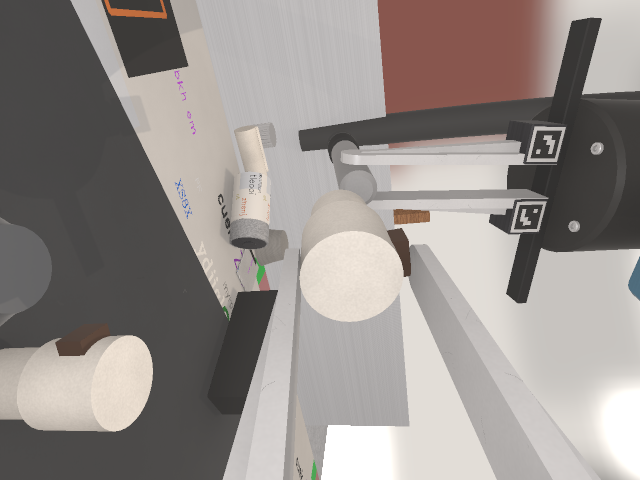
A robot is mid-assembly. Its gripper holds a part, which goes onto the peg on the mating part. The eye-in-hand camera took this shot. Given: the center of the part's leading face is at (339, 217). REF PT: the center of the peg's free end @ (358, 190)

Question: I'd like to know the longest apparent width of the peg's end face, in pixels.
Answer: 28
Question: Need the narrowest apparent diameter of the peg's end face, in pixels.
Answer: 27
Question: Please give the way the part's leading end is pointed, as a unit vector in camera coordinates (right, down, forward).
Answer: [-0.03, -0.40, 0.92]
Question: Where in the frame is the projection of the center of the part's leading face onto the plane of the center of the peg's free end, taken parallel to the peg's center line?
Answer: (339, 215)
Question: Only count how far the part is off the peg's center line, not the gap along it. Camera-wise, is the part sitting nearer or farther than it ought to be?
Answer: farther
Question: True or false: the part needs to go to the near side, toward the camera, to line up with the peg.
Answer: True
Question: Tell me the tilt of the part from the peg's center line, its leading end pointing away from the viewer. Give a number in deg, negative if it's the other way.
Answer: 0
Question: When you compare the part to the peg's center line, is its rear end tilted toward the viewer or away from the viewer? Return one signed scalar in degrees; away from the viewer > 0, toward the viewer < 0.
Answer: 0
